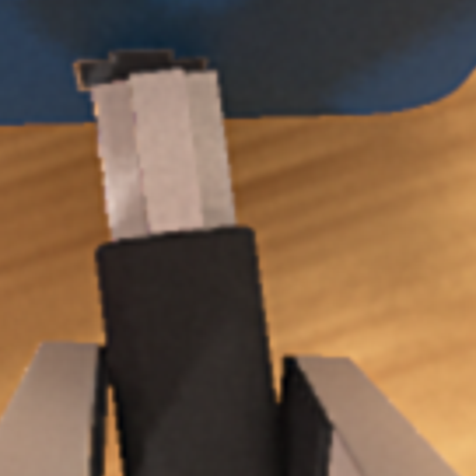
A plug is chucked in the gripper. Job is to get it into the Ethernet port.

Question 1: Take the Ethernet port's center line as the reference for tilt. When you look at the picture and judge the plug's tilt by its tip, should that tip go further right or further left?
The tip should go further right.

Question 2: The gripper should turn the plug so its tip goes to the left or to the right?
So the tip goes to the right.

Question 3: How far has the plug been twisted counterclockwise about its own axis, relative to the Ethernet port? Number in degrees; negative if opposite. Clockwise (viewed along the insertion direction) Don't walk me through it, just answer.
-2.5

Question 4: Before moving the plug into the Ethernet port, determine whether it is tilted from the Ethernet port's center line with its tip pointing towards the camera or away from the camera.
Towards

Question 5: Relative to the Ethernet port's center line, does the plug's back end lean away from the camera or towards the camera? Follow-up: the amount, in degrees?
8.5° away
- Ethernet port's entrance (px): (141, 74)
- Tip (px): (152, 83)
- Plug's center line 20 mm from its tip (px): (178, 288)
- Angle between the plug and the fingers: 76.9°
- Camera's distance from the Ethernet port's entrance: 9.6 cm
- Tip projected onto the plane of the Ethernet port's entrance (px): (152, 72)
